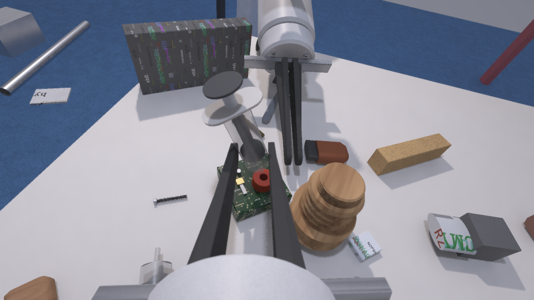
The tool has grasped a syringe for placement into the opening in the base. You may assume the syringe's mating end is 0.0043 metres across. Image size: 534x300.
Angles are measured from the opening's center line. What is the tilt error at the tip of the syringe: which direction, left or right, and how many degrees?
Right, 21°
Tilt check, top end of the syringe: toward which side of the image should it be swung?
Right
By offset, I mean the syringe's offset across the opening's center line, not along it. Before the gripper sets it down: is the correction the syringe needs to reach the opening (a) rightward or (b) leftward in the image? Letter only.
a
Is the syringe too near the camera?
Yes
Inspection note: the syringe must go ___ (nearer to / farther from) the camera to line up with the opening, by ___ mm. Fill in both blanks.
Farther from, 2.7 mm
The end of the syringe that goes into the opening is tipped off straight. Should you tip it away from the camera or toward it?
toward
